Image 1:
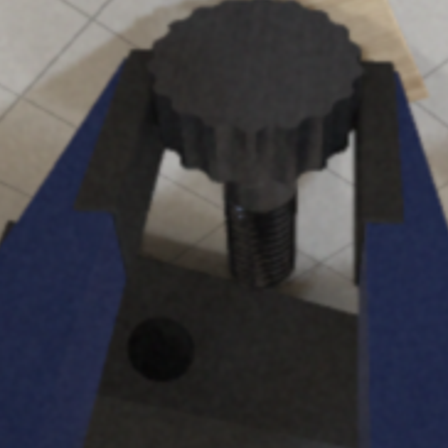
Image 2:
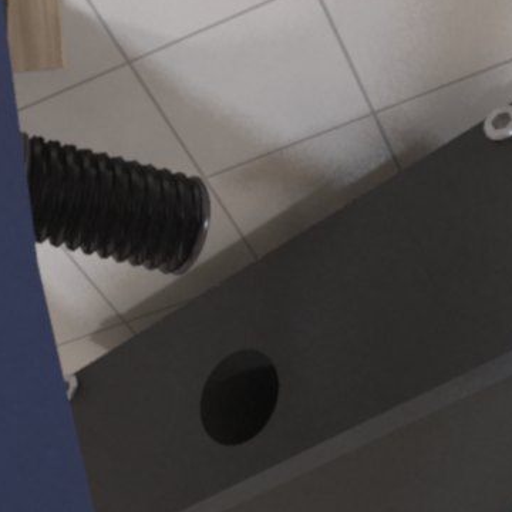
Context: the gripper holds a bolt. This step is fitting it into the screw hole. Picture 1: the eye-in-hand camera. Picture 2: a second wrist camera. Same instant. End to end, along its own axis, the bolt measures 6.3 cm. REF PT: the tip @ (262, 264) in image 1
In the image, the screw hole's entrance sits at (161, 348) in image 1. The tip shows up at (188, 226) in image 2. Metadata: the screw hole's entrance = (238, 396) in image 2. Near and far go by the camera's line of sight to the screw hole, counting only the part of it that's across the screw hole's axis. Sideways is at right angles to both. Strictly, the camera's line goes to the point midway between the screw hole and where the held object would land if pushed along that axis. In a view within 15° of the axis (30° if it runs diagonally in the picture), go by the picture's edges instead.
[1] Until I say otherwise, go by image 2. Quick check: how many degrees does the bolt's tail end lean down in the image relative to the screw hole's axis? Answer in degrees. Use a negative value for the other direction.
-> 17
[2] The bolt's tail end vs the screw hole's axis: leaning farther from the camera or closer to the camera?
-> Farther
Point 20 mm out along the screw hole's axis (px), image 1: (187, 307)
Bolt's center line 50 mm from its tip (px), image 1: (258, 109)
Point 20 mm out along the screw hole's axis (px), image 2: (154, 348)
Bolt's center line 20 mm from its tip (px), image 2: (67, 196)
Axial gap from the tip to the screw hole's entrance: 25.9 mm
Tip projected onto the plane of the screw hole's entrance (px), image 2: (292, 296)
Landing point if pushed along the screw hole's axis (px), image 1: (224, 318)
